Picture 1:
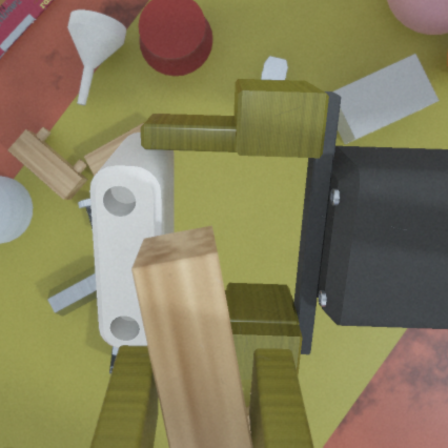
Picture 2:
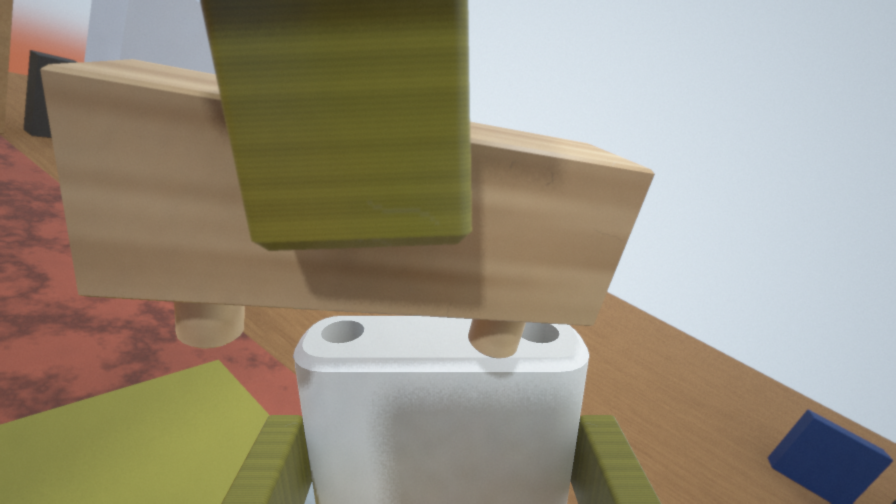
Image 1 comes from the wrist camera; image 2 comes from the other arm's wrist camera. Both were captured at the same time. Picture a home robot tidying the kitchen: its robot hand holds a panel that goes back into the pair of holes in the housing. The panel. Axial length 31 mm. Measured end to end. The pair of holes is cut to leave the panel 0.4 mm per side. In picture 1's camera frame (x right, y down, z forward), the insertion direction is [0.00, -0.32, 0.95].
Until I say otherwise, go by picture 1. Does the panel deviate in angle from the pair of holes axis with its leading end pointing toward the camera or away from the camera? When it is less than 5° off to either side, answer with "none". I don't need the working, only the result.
Away

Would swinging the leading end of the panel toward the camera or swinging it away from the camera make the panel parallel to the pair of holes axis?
Toward

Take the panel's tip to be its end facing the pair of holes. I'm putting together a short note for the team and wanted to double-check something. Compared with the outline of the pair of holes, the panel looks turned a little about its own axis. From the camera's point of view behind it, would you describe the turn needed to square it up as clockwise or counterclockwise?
Clockwise

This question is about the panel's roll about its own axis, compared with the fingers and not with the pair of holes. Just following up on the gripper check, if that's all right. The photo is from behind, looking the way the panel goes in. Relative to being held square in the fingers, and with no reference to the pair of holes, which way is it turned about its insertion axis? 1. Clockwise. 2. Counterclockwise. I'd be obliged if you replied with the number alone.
2

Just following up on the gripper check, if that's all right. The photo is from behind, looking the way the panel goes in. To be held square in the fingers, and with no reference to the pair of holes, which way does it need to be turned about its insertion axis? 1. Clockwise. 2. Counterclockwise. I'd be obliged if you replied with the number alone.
1

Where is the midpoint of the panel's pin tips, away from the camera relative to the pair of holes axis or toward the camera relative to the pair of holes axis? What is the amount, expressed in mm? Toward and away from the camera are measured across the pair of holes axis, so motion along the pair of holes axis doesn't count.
7 mm away

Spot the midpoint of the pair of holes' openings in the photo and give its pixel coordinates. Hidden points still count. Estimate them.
(122, 268)

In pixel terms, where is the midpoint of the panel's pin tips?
(200, 332)

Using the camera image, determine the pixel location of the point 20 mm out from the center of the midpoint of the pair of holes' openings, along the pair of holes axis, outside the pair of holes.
(105, 312)

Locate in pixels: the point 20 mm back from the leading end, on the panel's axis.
(202, 377)

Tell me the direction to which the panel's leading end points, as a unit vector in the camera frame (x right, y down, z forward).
[-0.05, -0.13, 0.99]

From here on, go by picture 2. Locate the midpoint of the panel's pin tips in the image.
(363, 339)

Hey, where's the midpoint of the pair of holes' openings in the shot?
(440, 331)

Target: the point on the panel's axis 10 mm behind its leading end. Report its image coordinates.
(372, 277)

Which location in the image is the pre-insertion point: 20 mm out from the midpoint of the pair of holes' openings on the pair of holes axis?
(440, 236)

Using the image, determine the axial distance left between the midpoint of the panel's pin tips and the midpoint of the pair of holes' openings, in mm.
12

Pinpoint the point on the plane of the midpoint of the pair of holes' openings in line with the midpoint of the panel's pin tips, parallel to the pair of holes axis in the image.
(368, 408)

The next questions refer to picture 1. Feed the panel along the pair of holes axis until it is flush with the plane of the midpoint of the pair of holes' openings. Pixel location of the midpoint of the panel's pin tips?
(201, 304)

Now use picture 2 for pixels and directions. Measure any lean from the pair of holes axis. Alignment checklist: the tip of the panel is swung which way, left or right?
left

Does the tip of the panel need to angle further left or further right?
Further right
